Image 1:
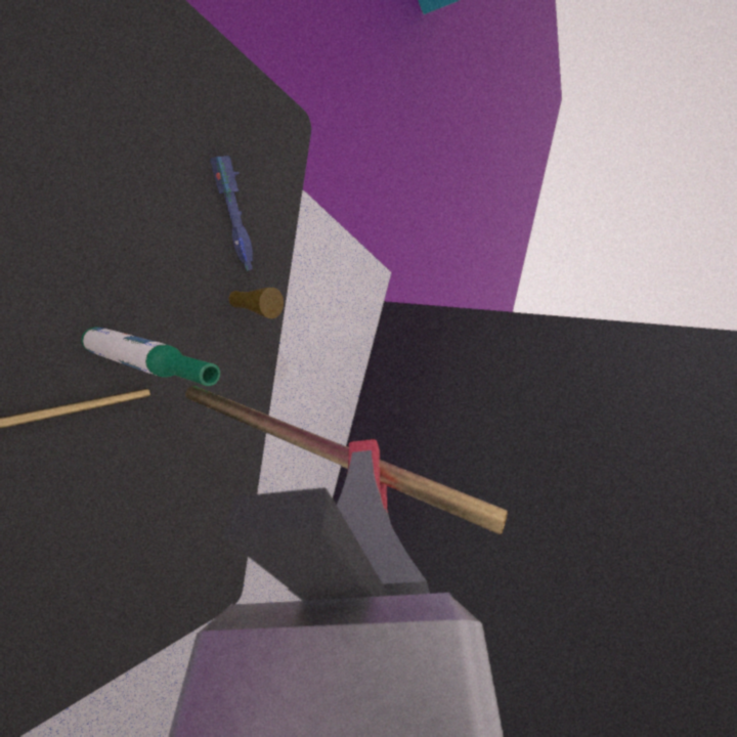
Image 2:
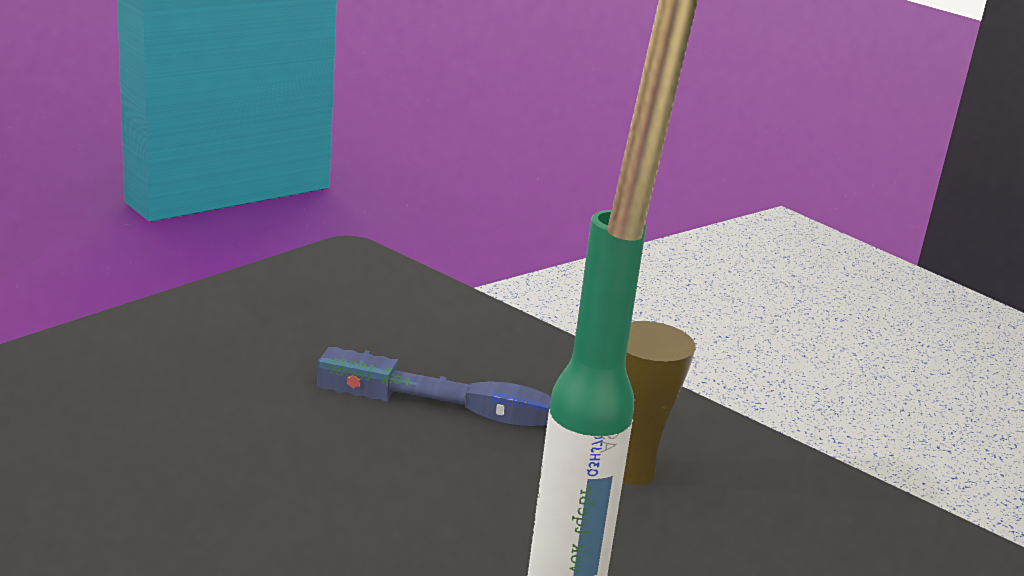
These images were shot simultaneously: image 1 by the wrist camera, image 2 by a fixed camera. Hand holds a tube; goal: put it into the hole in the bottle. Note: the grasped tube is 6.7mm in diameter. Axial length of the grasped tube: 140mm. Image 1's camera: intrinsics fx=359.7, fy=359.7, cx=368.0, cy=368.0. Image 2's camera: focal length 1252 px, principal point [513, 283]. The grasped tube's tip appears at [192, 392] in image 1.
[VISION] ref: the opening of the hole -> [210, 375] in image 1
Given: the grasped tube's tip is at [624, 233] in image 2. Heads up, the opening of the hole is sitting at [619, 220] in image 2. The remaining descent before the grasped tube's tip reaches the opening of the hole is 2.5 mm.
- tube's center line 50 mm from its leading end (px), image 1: [269, 424]
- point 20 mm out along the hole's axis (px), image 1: [236, 382]
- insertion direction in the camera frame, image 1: [-0.83, -0.17, 0.54]
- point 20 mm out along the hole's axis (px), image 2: [633, 124]
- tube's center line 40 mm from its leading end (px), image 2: [672, 25]
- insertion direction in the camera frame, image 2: [-0.10, 0.90, 0.43]
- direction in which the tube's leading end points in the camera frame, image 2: [-0.17, 0.89, 0.41]
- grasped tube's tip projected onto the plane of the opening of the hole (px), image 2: [622, 245]
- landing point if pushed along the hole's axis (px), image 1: [189, 391]

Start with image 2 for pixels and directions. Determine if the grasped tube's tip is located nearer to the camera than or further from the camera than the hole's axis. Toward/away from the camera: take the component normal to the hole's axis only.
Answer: nearer

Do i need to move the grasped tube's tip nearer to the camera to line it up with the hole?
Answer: no

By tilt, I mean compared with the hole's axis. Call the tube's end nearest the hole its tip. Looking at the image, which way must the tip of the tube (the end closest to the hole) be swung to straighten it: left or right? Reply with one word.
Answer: right

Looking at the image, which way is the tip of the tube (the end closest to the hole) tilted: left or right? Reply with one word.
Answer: left

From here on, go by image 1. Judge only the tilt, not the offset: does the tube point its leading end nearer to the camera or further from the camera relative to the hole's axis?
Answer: nearer

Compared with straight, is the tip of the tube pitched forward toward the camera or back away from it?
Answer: The tip is pitched forward toward the camera.
